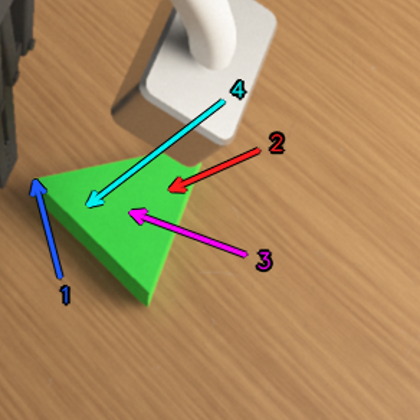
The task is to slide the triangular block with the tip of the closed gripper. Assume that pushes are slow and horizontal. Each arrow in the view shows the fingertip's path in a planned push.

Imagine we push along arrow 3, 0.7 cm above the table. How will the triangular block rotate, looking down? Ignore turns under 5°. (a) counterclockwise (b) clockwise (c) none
c
